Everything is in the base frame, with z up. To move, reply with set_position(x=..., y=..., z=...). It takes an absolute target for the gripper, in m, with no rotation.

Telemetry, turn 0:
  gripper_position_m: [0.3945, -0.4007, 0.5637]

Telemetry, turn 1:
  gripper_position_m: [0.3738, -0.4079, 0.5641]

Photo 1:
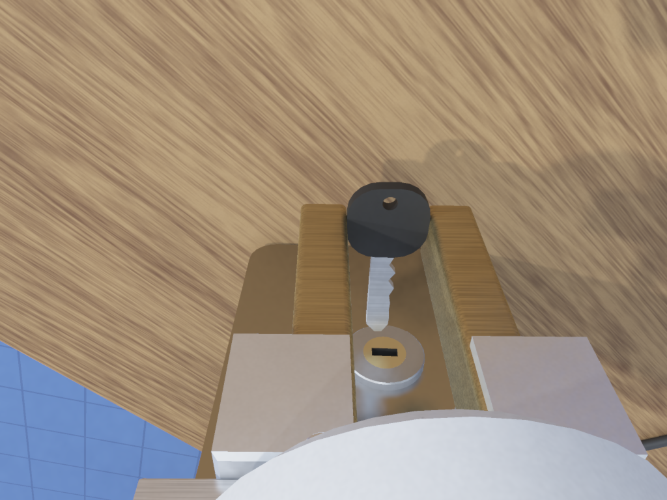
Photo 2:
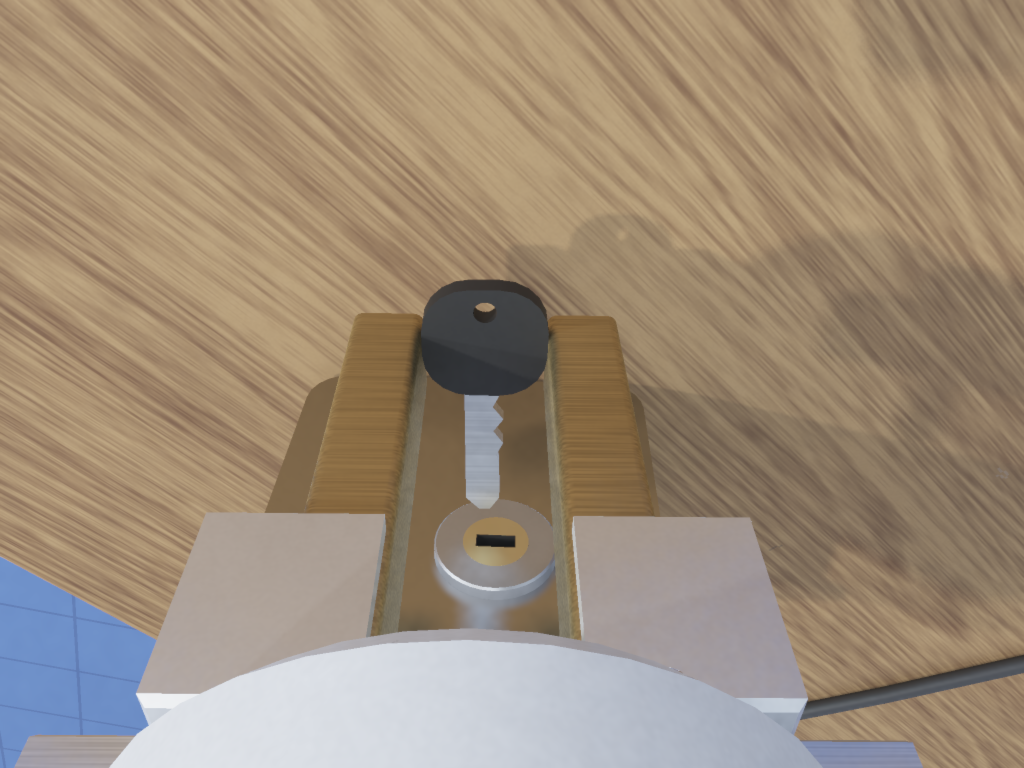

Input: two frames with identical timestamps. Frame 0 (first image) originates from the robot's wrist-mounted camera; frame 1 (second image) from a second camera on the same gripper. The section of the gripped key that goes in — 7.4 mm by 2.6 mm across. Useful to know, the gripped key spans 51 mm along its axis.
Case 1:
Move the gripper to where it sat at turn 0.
set_position(x=0.3945, y=-0.4007, z=0.5637)
